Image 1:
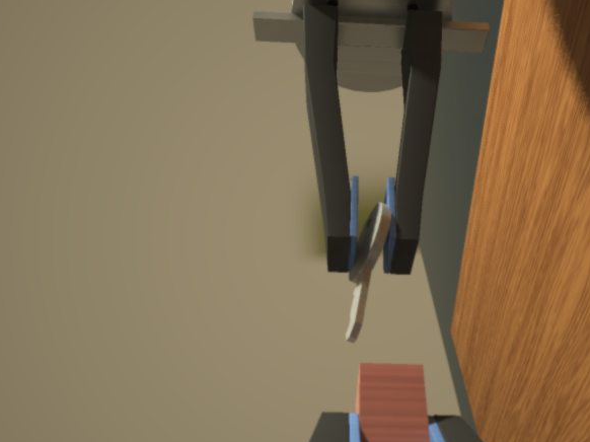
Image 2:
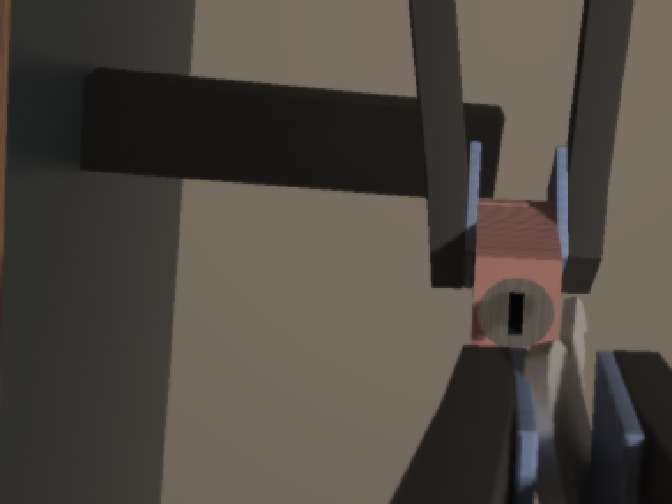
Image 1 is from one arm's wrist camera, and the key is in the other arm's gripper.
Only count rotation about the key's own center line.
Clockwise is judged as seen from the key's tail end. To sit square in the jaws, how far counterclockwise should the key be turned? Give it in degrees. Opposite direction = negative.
-19.0
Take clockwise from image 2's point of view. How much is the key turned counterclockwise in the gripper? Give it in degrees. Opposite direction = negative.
19.0
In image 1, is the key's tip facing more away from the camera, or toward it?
Toward
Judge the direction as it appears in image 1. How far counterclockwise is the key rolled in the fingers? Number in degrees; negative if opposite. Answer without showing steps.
-19.0
